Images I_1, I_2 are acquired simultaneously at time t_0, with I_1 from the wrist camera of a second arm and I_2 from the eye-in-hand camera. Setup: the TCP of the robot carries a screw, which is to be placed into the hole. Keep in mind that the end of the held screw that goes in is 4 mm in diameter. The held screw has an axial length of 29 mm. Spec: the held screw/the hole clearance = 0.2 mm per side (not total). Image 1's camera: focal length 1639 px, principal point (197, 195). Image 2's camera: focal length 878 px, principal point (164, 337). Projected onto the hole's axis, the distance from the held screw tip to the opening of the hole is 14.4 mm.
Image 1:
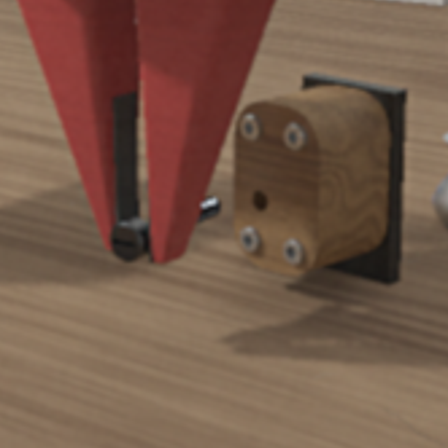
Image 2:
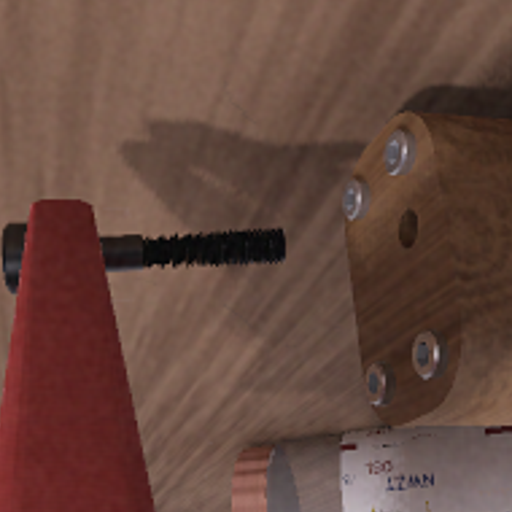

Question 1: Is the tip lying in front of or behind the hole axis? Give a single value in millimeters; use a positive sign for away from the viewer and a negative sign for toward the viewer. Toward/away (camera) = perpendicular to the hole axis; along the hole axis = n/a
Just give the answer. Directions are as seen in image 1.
-2

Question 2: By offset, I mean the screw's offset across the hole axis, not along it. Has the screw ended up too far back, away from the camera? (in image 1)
No

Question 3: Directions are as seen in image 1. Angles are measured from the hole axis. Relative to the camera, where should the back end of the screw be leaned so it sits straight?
Away from the camera

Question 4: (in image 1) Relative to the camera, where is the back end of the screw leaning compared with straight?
Toward the camera

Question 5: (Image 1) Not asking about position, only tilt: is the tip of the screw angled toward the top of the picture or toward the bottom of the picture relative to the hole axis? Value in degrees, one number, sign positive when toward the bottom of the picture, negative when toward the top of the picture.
-4

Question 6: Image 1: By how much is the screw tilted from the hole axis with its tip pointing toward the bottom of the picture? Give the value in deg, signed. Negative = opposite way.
-4
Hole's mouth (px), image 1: (259, 200)
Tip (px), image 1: (213, 206)
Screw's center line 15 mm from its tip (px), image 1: (169, 224)
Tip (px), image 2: (282, 245)
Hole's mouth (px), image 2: (408, 228)
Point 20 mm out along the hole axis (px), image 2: (234, 220)
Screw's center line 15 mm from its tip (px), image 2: (142, 252)
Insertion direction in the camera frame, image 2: [0.98, 0.02, 0.22]
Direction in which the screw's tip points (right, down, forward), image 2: [1.00, -0.05, 0.03]
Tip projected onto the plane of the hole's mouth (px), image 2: (406, 250)
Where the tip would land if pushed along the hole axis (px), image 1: (264, 191)
